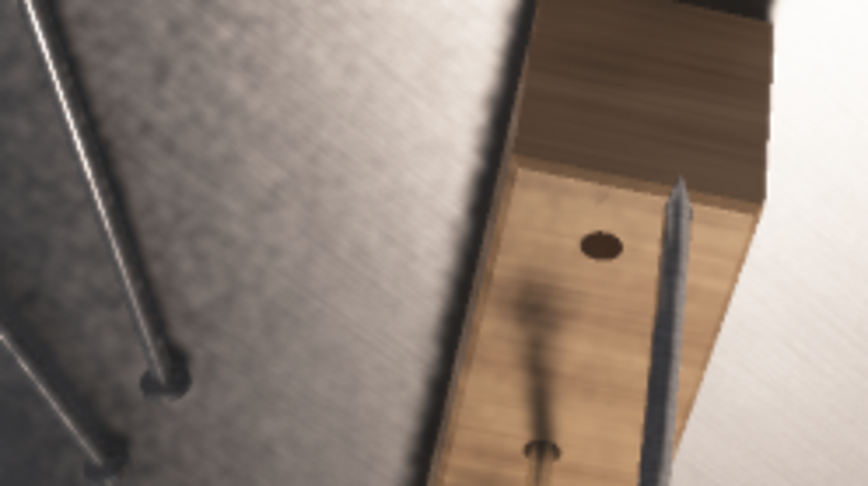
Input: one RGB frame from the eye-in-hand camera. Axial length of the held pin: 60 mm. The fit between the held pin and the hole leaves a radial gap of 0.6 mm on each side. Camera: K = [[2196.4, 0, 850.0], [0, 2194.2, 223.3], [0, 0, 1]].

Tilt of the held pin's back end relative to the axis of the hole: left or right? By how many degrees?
Right, 0.5°
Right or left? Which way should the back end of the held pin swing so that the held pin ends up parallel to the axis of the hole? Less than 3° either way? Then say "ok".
ok
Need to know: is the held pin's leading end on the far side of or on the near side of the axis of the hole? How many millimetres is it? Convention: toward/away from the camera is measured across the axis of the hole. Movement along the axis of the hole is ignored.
Near side, 11 mm
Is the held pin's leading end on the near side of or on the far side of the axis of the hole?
Near side
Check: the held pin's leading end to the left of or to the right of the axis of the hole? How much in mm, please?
Right, 6 mm
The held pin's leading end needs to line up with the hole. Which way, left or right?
Left
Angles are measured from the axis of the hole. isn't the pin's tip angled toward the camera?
yes
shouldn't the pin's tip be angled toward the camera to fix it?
no
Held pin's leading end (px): (680, 178)
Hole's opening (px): (601, 246)
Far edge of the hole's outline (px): (600, 260)
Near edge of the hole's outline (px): (602, 231)
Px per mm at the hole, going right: 12.6
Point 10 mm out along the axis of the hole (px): (589, 340)
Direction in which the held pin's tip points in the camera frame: [0.01, -0.75, 0.67]
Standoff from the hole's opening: 2 mm
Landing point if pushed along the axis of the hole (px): (682, 159)
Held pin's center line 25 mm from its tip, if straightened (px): (655, 435)
